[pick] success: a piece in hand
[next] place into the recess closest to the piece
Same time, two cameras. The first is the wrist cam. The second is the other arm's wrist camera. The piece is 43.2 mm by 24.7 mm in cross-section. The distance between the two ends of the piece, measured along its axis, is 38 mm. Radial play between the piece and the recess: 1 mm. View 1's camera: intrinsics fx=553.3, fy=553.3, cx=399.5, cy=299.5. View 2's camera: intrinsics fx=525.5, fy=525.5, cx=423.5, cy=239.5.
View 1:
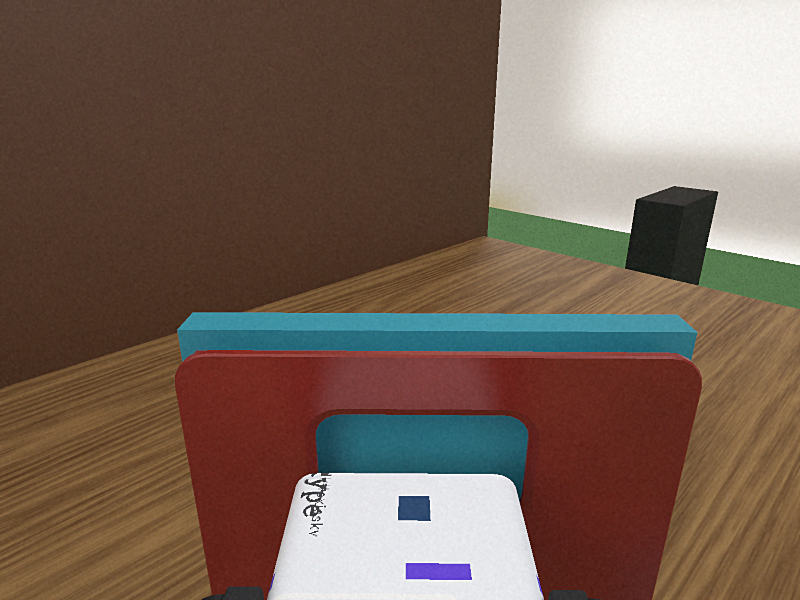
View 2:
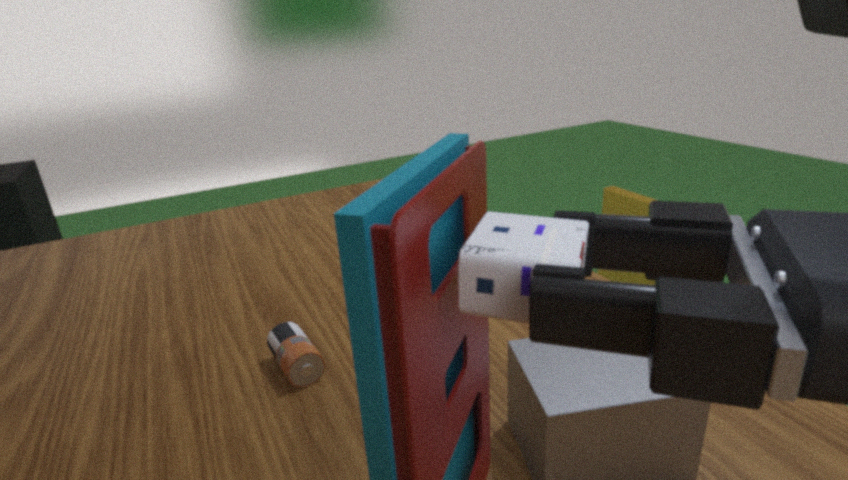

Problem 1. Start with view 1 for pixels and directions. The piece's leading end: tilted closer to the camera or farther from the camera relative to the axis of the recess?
Closer

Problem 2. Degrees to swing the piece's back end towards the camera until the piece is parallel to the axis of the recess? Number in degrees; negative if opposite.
2

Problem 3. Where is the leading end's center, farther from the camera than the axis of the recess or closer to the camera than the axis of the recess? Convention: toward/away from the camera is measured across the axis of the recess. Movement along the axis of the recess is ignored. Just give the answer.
Farther

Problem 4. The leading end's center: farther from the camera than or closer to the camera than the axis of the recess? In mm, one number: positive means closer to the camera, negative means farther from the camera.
-4.4
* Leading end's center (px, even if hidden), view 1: [405, 519]
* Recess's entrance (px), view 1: [421, 470]
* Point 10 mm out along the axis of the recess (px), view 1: [422, 503]
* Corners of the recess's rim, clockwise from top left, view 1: [312, 416], [532, 418], [521, 519], [319, 517]
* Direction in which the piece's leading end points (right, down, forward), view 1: [0.01, -0.41, 0.91]
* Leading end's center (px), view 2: [473, 259]
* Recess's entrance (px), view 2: [451, 242]
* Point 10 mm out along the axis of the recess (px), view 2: [477, 244]
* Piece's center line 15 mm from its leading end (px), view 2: [514, 264]
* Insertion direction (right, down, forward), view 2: [-0.94, -0.08, 0.34]
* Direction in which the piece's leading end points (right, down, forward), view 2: [-0.94, -0.11, 0.32]
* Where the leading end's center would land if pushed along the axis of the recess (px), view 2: [449, 256]
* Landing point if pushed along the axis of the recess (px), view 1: [405, 486]

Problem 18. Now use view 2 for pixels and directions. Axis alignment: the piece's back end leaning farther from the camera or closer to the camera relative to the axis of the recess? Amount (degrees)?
1° farther
